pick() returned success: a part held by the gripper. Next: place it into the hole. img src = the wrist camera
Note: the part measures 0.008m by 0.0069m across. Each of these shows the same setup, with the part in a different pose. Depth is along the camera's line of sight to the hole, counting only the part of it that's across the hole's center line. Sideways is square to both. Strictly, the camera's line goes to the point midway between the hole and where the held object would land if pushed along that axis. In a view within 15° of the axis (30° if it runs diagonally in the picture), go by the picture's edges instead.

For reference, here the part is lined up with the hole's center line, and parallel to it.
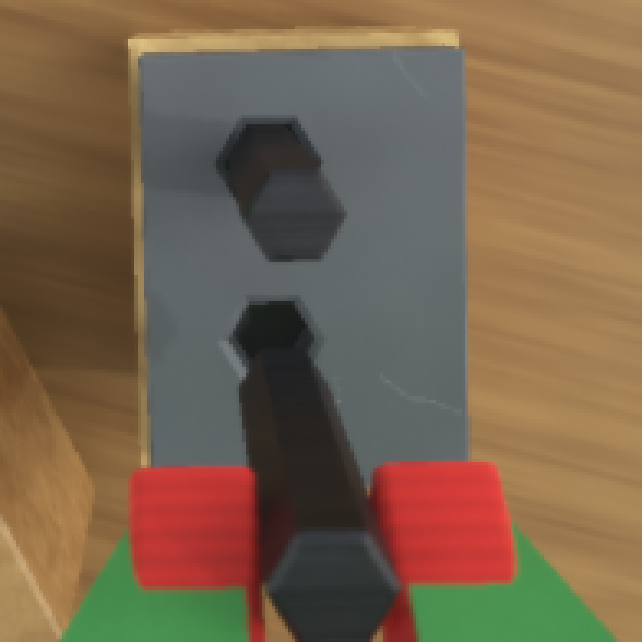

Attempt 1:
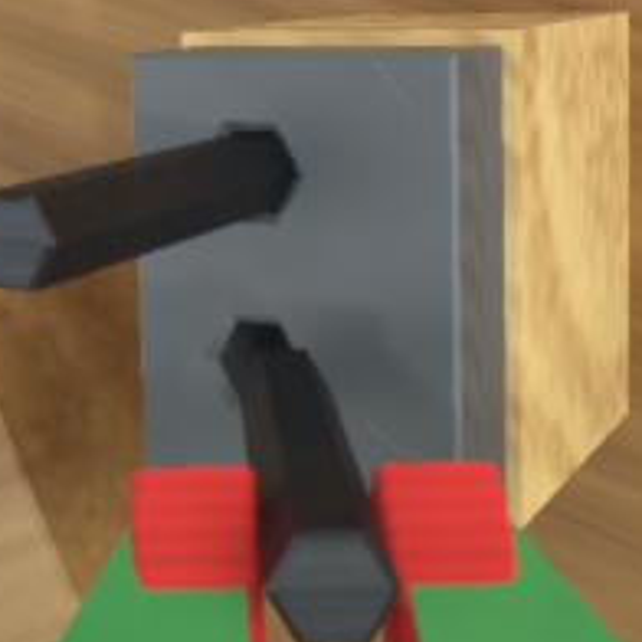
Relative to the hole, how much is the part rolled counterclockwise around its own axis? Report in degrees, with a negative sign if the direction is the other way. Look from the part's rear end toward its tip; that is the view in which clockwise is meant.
0
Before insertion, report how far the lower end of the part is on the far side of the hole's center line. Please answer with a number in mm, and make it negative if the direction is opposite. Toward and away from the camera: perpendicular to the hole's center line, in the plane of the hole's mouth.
-4.2
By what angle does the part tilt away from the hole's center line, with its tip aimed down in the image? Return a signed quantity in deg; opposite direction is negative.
-14
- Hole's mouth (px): (254, 364)
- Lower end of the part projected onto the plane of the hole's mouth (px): (304, 374)
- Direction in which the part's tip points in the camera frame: [0.02, -0.08, 1.00]
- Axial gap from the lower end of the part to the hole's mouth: 4.4 mm

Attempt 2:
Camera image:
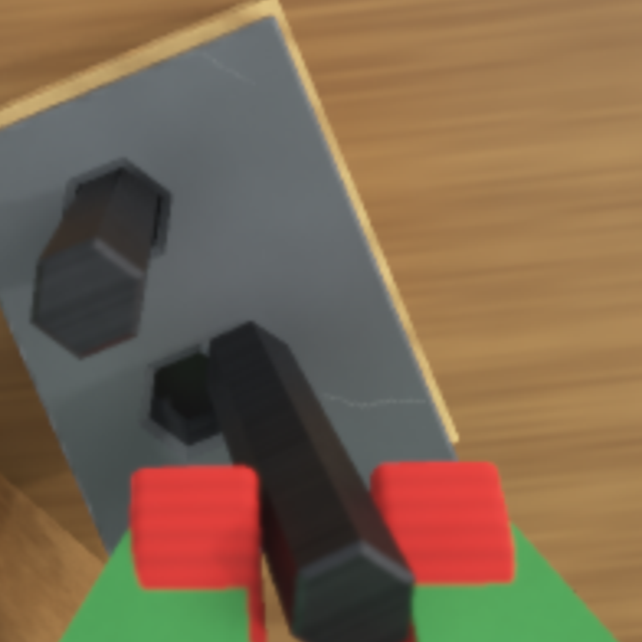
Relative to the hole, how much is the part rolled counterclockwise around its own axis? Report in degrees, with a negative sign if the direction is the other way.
2
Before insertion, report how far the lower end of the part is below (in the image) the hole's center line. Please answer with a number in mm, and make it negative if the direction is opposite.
-3.7
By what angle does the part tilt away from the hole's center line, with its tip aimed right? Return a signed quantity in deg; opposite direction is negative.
-6
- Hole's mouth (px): (194, 401)
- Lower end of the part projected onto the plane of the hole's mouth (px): (245, 361)
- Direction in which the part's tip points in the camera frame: [-0.08, -0.15, 0.99]
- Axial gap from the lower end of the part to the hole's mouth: 0.6 mm

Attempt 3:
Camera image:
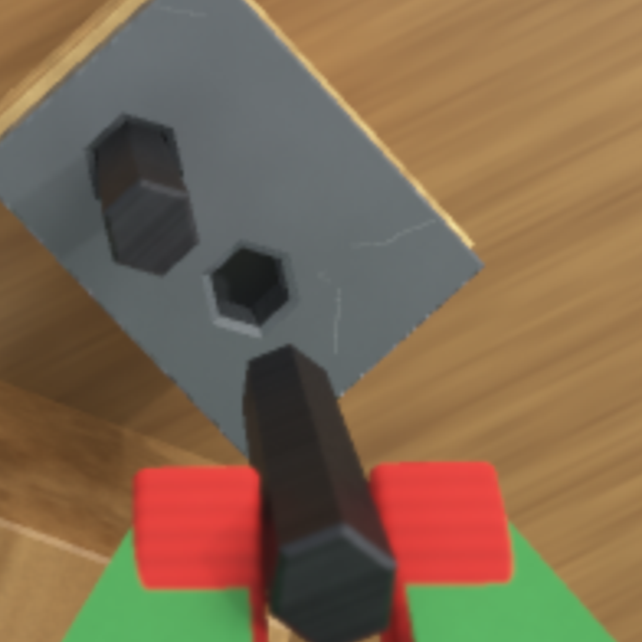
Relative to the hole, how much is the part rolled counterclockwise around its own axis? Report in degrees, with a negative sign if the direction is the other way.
-20
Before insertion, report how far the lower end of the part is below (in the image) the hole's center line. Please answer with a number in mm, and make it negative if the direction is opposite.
3.5
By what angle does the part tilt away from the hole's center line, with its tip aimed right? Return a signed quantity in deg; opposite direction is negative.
4
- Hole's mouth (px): (251, 289)
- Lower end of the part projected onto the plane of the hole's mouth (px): (252, 321)
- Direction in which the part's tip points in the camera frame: [0.02, -0.08, 1.00]
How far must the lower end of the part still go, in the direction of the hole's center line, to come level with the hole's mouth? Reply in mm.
Can't tell exactly from nearly end-on: roughly 18 to 34 mm. A side view would settle it.

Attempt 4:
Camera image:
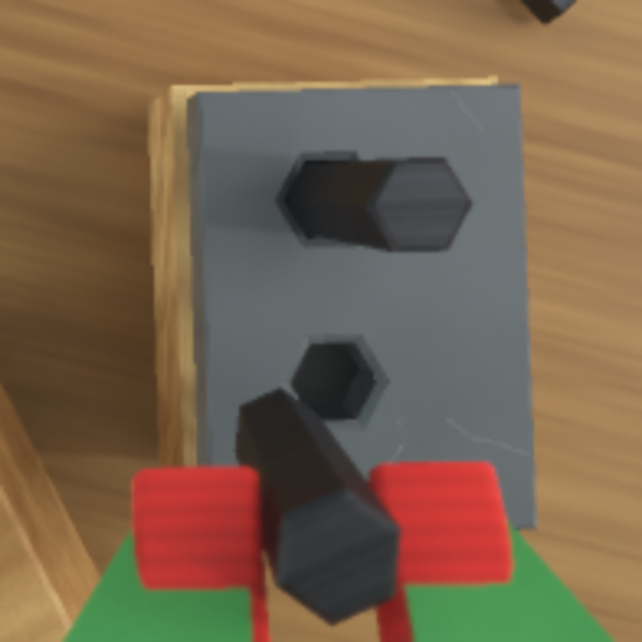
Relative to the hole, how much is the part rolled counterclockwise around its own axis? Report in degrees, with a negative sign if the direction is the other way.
22
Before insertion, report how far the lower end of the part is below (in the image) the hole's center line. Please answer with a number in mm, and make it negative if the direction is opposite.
2.5
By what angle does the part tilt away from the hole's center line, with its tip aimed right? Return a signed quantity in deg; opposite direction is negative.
4
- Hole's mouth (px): (335, 382)
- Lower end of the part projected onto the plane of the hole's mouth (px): (255, 409)
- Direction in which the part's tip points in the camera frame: [0.00, 0.04, 1.00]
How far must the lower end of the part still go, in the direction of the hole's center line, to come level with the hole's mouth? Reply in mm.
Can't tell exactly from nearly end-on: roughly 7 to 23 mm. A side view would settle it.

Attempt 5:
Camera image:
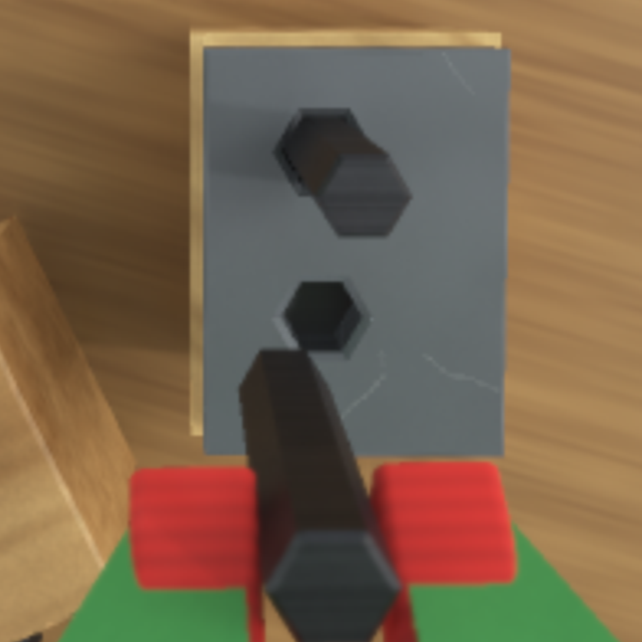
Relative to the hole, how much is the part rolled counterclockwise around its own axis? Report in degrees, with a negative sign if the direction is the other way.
1
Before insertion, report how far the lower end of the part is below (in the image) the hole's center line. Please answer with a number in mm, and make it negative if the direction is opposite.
0.1
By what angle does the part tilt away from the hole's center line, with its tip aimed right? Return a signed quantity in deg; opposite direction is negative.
0
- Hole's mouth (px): (322, 318)
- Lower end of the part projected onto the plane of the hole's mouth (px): (266, 319)
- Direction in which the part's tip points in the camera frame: [0.02, -0.08, 1.00]
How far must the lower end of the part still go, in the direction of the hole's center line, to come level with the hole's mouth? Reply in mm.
Can't tell exactly from nearly end-on: roughly 22 to 39 mm. A side view would settle it.

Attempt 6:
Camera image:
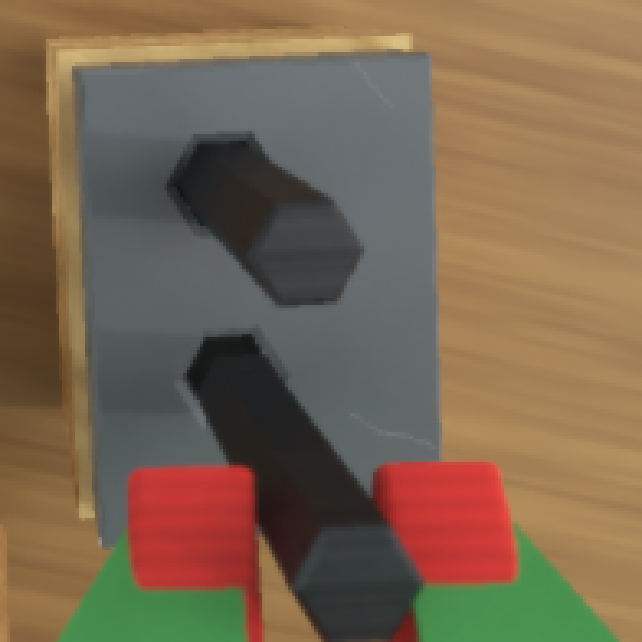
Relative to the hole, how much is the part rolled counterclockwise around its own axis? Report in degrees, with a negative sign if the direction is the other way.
-1
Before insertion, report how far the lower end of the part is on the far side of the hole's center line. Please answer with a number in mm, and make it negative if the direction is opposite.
0.0
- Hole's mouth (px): (231, 378)
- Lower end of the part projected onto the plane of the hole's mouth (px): (231, 378)
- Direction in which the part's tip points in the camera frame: [-0.09, -0.07, 0.99]
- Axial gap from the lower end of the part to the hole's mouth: 4.9 mm

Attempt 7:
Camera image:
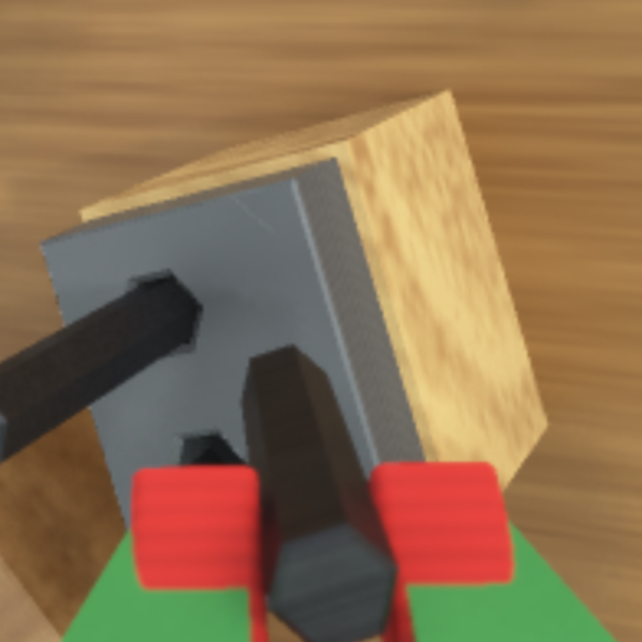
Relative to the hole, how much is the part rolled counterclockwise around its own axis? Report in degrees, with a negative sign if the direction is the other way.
1
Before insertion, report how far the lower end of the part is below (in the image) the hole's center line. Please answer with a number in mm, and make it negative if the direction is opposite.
-19.9
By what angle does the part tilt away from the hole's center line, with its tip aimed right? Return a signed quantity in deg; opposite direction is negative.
-25
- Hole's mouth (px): (207, 472)
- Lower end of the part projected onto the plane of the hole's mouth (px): (365, 318)
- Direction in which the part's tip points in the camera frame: [0.02, -0.08, 1.00]
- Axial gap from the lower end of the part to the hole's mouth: 22.1 mm
